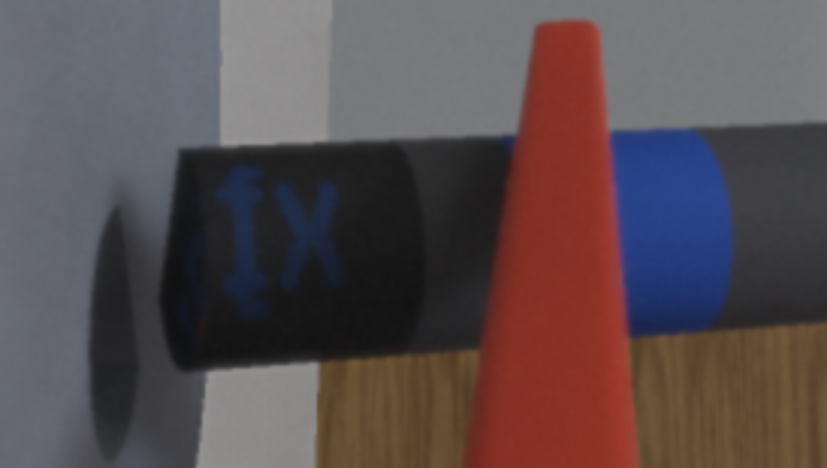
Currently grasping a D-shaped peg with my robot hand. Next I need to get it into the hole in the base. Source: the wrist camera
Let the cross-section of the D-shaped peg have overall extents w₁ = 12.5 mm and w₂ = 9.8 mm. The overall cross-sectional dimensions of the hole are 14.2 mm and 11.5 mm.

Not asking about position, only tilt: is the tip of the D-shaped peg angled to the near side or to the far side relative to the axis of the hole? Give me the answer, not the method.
near side
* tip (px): (180, 259)
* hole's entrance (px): (115, 332)
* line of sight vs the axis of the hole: 78 degrees
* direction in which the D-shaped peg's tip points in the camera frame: [-0.92, -0.03, -0.40]
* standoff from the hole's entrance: 3.8 mm
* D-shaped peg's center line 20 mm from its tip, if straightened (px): (531, 252)
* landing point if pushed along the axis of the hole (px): (114, 260)
